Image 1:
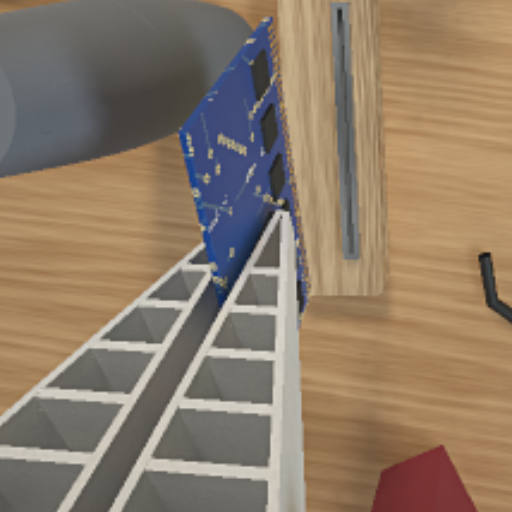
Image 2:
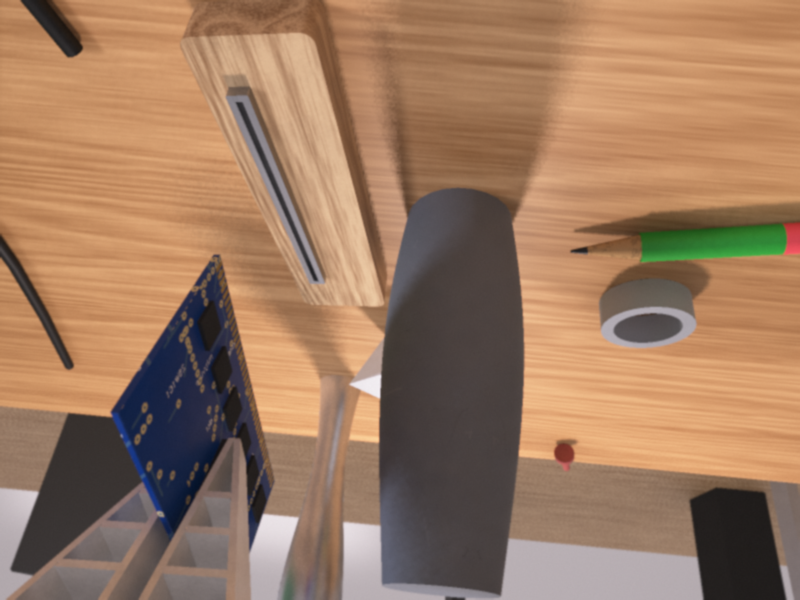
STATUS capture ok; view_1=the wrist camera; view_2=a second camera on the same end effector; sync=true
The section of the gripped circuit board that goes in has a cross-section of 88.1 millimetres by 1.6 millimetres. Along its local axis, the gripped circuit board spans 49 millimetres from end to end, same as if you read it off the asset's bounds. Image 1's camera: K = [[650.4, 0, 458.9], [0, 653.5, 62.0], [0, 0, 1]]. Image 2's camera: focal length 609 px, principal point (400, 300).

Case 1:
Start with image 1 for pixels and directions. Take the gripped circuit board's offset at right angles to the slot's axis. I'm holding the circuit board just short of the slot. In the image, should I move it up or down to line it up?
down
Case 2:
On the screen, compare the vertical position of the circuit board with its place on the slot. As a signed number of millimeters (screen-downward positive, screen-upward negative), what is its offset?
-3.1 mm
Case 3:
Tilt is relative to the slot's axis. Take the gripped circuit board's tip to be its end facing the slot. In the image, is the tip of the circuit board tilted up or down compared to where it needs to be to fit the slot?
up
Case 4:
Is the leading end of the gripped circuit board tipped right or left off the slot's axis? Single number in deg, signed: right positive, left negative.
-1
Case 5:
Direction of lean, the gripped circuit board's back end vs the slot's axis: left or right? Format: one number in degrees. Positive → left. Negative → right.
-1
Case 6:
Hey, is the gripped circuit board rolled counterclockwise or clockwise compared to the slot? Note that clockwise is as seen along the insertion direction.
Clockwise
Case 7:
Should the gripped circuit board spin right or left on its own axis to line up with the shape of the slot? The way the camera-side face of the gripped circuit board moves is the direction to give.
Left
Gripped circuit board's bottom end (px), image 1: (291, 169)
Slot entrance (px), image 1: (345, 133)
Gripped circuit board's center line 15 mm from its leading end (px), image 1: (274, 206)
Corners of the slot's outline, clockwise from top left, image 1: (336, 13), (342, 13), (353, 249), (348, 249)
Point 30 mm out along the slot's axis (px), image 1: (322, 154)
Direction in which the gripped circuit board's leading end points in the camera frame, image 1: [0.04, -0.46, 0.88]
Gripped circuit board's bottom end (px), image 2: (249, 385)
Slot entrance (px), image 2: (285, 209)
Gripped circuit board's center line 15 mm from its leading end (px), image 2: (230, 427)
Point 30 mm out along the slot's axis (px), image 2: (266, 289)
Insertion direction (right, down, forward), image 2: [0.09, -0.87, 0.49]
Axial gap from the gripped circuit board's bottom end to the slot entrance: 59.3 mm
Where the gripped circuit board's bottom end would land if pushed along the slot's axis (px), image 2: (287, 215)
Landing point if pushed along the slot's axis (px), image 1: (345, 124)
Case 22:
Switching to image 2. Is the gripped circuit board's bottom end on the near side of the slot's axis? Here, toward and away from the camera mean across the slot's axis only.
No
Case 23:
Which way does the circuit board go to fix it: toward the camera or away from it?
Toward the camera, 2.9 mm.
